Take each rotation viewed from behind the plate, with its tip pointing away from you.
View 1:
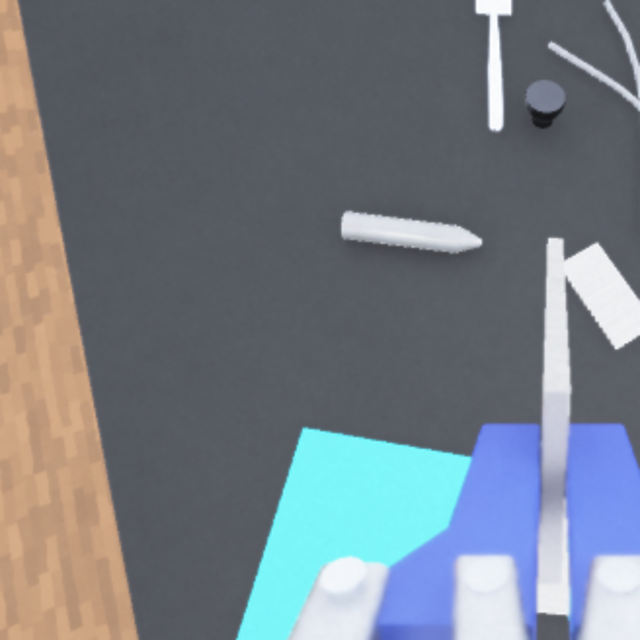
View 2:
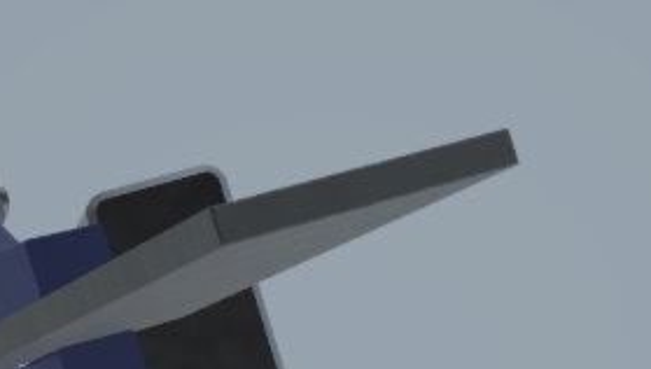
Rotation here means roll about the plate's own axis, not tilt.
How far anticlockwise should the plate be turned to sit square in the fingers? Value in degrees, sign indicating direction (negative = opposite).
2
